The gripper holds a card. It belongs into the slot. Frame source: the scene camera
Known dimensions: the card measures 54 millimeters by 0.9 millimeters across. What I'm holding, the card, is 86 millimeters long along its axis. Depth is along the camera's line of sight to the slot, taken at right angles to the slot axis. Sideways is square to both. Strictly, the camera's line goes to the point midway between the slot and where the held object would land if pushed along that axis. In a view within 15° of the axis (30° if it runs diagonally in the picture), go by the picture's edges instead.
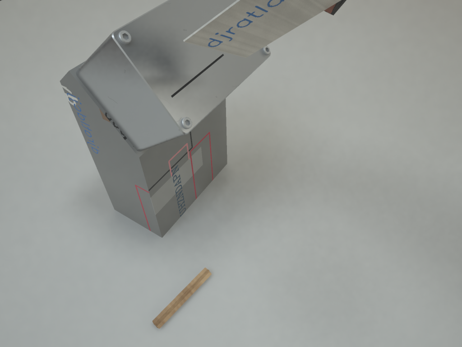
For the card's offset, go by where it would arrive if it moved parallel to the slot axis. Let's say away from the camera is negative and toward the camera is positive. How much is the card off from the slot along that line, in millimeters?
+3 mm

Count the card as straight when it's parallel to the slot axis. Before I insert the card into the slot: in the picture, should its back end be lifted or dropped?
Dropped

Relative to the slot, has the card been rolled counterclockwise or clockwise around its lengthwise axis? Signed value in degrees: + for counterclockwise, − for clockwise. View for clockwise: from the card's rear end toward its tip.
-30.5

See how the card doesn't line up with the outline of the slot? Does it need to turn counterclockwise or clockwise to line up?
counterclockwise

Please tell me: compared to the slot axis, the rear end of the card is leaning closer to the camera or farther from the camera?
farther
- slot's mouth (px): x=199, y=74
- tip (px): x=217, y=50
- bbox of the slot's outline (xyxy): [172, 54, 223, 96]
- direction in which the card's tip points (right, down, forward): [-0.75, 0.28, 0.60]
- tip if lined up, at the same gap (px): x=226, y=58
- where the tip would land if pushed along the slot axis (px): x=190, y=67
